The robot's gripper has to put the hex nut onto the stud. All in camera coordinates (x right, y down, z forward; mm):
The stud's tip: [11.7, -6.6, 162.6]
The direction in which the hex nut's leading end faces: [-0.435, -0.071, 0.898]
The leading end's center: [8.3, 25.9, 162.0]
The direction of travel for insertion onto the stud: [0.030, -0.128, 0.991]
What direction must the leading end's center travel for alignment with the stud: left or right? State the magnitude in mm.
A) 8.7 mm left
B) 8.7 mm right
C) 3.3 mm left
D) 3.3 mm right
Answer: D
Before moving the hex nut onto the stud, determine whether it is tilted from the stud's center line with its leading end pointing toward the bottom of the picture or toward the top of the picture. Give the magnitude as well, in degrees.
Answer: Down, 3 degrees
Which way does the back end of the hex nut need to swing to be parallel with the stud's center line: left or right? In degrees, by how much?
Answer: Left, 28 degrees
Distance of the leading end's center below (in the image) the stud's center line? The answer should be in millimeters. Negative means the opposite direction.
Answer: 32.1
